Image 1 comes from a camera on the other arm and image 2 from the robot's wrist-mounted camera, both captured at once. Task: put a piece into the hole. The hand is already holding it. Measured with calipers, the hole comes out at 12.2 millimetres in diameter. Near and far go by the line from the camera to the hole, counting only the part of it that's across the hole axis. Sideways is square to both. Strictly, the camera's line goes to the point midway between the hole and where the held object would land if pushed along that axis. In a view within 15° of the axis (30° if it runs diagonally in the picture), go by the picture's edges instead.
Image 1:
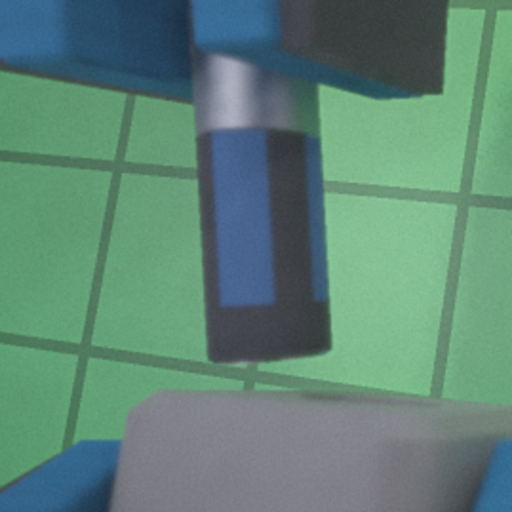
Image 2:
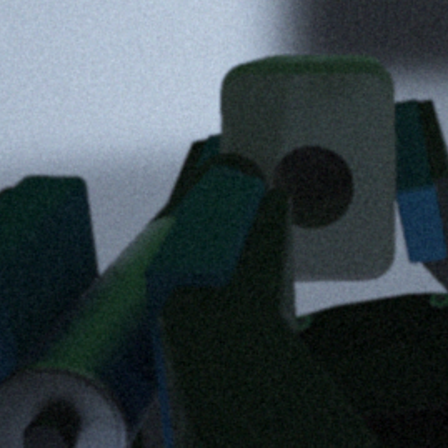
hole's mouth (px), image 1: [372, 400]
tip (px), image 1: [272, 357]
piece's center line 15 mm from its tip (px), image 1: [263, 195]
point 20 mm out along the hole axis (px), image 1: [399, 180]
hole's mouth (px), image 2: [312, 187]
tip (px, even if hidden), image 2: [232, 187]
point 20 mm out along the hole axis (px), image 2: [300, 229]
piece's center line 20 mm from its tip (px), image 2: [178, 260]
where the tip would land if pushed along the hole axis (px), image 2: [236, 182]
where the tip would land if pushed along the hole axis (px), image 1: [267, 391]
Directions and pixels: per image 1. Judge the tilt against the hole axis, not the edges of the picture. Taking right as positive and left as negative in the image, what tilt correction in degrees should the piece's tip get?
-10°
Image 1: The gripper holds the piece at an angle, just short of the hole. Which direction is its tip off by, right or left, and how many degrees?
Right, 10 degrees
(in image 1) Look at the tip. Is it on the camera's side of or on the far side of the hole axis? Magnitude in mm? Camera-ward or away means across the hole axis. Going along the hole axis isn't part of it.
6 mm to the far side
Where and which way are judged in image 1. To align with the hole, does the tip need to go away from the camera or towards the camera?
towards
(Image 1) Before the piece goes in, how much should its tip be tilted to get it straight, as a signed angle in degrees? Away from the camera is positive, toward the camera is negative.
-5°
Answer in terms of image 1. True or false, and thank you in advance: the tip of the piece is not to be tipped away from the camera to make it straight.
True
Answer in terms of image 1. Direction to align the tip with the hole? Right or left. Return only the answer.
right
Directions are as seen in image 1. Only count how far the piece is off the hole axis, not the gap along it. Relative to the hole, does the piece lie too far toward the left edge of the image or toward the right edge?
It lies too far toward the left edge.
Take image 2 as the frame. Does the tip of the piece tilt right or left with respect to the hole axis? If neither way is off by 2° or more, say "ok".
right
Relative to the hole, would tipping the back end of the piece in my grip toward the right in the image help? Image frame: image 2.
Yes
